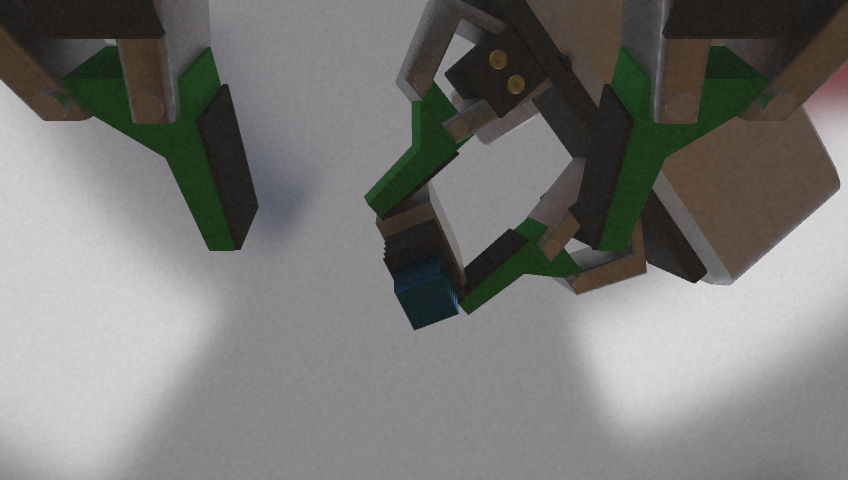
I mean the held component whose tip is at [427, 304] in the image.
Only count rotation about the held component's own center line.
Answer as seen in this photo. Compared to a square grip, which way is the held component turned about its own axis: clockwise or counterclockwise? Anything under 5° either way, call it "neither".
Clockwise

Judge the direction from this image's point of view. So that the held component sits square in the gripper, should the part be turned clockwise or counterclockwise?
Counterclockwise

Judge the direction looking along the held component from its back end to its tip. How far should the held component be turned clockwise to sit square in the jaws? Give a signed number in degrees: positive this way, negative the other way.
16.5

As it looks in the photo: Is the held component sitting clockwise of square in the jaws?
Yes
